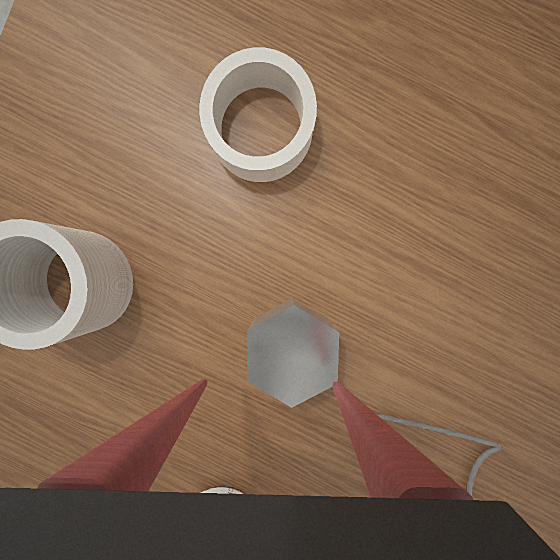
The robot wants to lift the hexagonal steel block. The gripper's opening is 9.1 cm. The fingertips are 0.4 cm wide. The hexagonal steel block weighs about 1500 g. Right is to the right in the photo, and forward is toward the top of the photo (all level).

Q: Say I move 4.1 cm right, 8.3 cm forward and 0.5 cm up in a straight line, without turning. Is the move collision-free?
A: Yes
